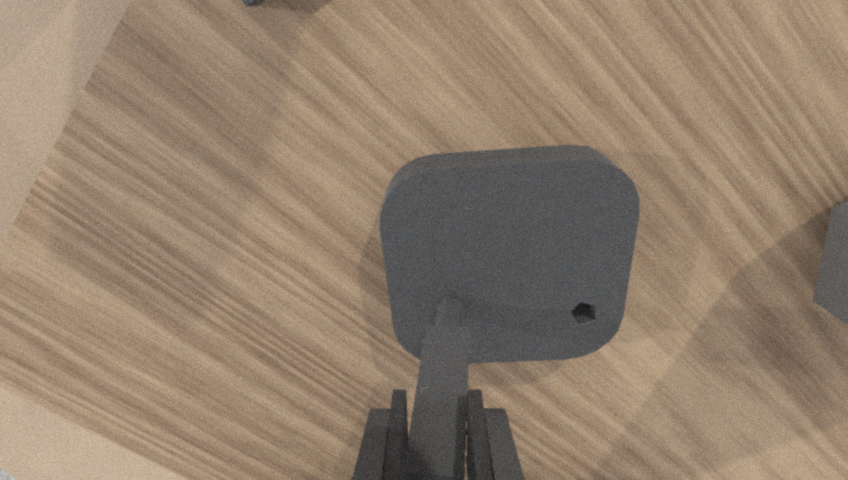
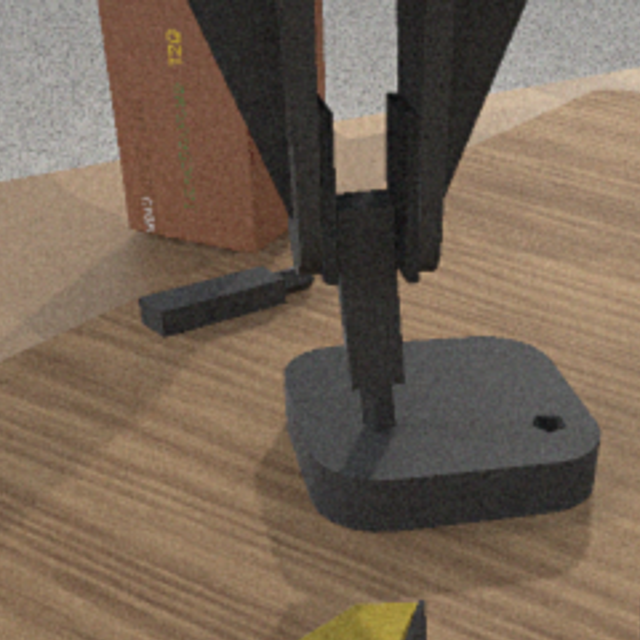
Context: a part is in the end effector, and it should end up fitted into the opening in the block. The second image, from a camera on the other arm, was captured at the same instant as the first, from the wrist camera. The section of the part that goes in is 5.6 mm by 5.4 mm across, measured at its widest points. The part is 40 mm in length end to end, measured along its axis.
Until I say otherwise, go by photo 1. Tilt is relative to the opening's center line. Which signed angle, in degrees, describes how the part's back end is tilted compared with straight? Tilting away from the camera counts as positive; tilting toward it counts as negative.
+4°
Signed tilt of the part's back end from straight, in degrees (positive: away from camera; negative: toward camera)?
+4°
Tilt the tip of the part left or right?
Left
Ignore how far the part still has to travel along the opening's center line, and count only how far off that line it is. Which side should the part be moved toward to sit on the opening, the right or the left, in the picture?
right
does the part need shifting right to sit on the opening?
yes
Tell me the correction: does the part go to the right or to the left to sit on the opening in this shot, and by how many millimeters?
To the right, 28 millimeters
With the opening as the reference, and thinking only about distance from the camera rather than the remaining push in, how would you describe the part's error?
Closer to the camera than the target
